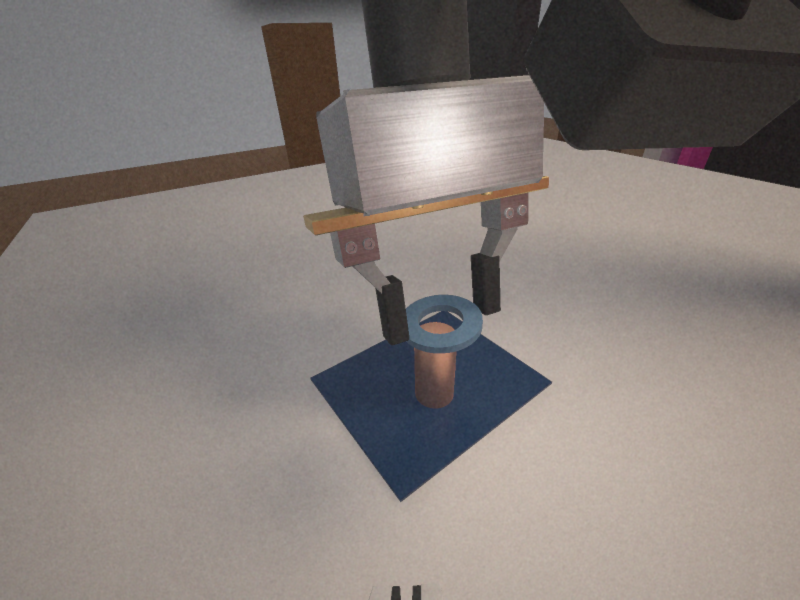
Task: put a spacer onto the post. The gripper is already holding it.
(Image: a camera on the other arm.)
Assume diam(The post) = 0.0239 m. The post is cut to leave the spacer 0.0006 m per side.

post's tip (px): [435, 335]
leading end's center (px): [441, 325]
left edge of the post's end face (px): [414, 334]
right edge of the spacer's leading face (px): [482, 323]
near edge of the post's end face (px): [435, 350]
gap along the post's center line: 2.1 mm
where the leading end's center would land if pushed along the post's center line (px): [440, 327]

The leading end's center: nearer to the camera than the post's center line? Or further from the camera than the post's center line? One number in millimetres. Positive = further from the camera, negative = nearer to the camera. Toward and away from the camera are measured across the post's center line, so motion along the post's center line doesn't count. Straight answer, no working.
6.8

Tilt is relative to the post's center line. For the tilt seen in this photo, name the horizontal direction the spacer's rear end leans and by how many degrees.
Left, 5°

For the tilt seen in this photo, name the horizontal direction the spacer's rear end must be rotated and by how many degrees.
Right, 5°

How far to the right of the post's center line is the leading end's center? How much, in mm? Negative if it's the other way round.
2.8

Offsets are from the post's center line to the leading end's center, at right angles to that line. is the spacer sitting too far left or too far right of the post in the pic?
too far right

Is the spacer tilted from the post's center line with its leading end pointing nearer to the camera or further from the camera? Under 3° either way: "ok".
ok

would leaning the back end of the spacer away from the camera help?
yes
